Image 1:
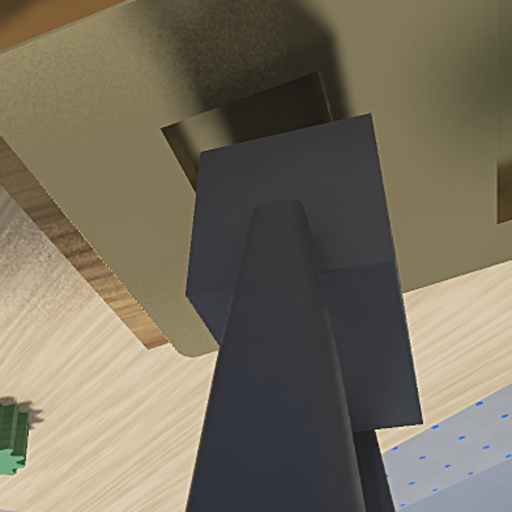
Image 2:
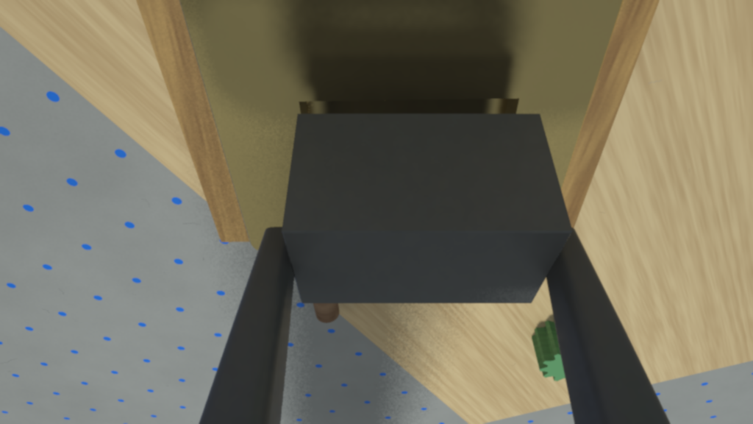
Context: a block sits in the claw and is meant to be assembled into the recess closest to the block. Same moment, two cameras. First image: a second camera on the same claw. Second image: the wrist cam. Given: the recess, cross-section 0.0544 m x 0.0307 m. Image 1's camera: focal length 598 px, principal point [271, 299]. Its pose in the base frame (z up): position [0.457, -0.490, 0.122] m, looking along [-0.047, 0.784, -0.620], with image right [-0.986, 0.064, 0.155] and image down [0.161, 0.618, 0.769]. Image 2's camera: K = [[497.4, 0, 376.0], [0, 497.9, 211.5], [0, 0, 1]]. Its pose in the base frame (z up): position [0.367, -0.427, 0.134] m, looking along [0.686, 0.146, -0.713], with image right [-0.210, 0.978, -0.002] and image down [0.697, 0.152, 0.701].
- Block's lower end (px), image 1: [316, 235]
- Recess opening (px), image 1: [280, 204]
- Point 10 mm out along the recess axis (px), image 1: [288, 237]
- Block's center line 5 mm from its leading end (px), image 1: [317, 254]
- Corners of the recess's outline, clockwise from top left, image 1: [160, 128], [320, 69], [369, 260], [252, 297]
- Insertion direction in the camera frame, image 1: [-0.16, -0.77, 0.62]
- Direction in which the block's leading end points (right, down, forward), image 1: [0.00, -0.81, 0.59]
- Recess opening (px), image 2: [407, 149]
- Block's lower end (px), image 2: [414, 158]
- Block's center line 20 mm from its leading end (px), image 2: [418, 225]
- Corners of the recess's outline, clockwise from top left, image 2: [298, 101], [519, 98], [499, 191], [312, 193]
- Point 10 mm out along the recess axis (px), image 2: [408, 173]
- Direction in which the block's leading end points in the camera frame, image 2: [0.00, -0.81, 0.59]
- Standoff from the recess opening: 10.8 mm
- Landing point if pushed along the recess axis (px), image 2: [412, 132]
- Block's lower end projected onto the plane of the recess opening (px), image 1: [306, 199]

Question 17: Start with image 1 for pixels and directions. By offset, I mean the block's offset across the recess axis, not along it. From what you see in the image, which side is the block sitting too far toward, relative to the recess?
The right

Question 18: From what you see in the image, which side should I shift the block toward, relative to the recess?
The left

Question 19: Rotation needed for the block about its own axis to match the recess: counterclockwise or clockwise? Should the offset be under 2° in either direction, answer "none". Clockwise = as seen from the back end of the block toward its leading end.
none

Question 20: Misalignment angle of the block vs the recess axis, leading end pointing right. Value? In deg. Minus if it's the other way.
+9.3

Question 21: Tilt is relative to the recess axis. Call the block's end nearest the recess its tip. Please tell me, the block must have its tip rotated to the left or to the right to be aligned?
To the left.

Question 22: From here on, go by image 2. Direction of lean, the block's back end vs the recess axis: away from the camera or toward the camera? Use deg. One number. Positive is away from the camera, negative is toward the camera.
+9.3

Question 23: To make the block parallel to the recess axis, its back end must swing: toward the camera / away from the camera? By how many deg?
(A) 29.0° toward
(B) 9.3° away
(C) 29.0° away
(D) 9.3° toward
D
